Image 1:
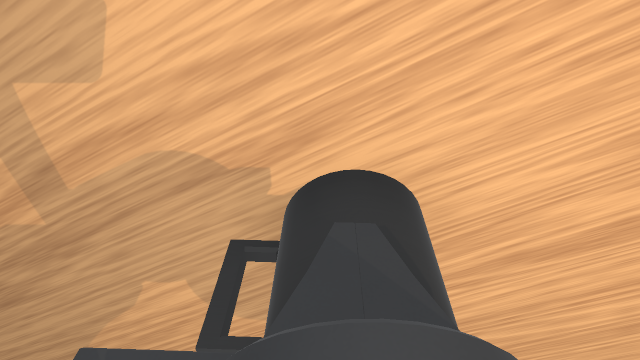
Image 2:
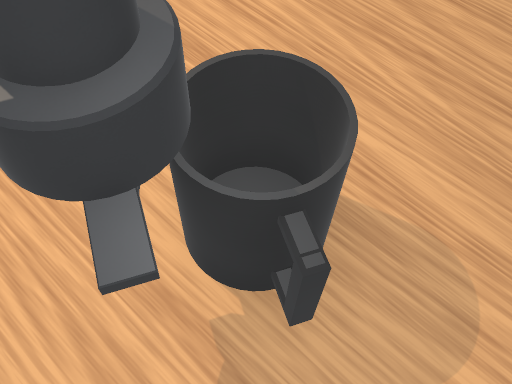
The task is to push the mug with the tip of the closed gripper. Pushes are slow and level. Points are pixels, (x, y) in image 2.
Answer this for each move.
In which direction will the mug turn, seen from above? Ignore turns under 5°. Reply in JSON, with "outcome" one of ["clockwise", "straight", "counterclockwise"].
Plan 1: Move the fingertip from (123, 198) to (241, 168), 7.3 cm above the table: {"outcome": "straight"}
